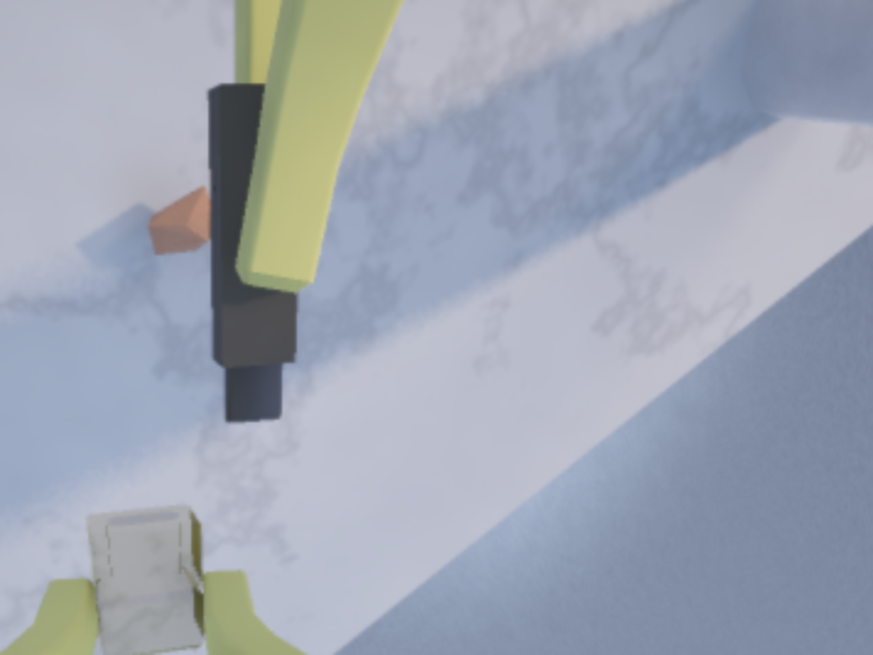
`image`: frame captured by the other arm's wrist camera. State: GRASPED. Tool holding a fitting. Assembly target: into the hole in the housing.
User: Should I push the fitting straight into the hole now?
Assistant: Not yet. Move the fitting 0.0190 m left and 0.0201 m to the near side. Then guide it straight in.
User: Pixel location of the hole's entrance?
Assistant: [142, 518]
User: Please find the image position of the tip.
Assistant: [253, 420]
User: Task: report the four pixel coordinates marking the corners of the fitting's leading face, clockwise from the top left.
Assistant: [224, 420], [277, 416], [281, 419], [228, 424]
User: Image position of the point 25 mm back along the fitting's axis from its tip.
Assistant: [253, 269]
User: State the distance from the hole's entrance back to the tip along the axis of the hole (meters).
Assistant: 0.0101
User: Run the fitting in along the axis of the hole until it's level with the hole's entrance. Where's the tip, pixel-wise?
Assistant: [252, 473]
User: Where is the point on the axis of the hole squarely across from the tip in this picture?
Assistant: [139, 458]
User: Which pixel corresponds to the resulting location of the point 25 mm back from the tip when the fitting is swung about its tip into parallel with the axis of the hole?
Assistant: [253, 269]
